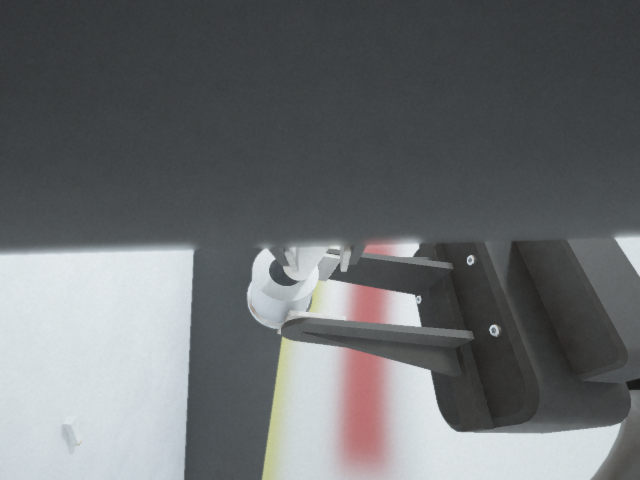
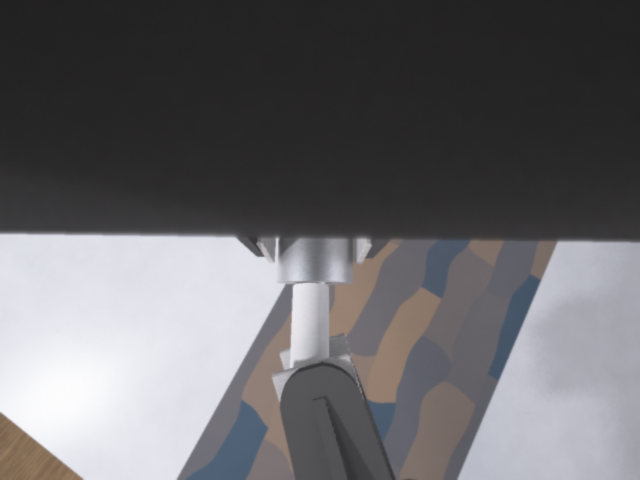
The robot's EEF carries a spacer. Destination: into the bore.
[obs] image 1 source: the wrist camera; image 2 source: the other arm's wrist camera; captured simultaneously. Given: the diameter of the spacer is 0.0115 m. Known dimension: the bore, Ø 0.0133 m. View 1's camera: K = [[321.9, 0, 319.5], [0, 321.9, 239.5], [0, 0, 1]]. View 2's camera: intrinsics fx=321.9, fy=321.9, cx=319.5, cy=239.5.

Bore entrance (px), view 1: (286, 270)
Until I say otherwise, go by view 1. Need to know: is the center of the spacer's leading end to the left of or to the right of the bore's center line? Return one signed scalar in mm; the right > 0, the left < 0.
4
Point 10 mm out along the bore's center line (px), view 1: (289, 257)
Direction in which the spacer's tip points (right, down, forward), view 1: [-0.35, 0.55, 0.76]
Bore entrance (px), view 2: (315, 283)
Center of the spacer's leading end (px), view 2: (311, 286)
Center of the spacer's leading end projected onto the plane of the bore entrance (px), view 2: (311, 282)
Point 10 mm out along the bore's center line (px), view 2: (314, 313)
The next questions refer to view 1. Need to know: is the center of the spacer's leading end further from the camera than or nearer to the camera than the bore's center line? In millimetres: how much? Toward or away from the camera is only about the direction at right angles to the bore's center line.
2 mm further
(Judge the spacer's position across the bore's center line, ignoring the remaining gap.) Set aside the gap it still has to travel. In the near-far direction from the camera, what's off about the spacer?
It's too far from the camera.
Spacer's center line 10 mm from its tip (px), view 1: (305, 253)
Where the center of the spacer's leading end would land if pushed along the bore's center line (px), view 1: (296, 269)
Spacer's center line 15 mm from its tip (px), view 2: (310, 335)
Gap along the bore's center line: 1 mm
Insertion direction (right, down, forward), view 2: [0.01, -0.98, 0.18]
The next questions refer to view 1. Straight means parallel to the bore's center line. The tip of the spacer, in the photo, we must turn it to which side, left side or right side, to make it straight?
right
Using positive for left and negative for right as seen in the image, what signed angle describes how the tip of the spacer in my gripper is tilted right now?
9°
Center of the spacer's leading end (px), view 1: (297, 267)
